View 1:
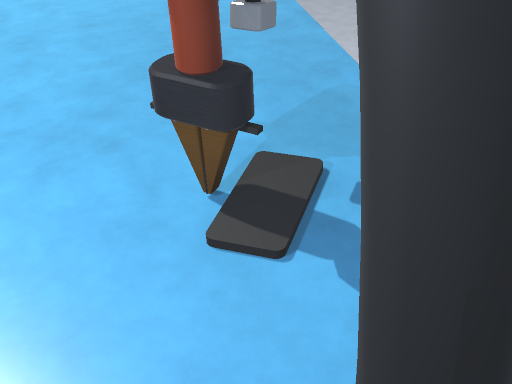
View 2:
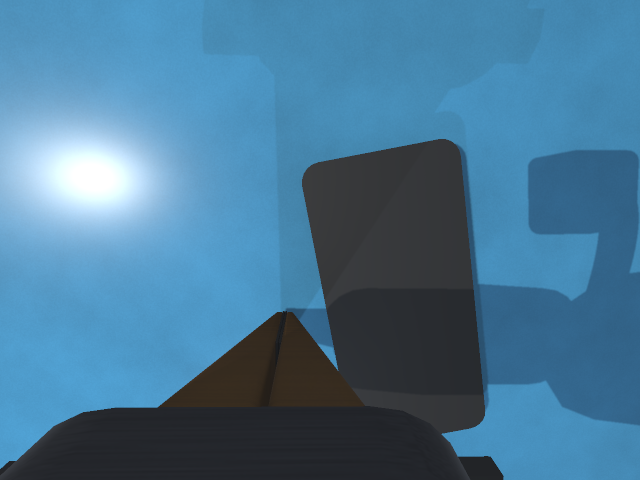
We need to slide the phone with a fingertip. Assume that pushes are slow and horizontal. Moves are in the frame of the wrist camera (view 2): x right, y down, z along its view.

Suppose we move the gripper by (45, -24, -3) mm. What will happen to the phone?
It slides, and turns clockwise by about 20° (seen from above).
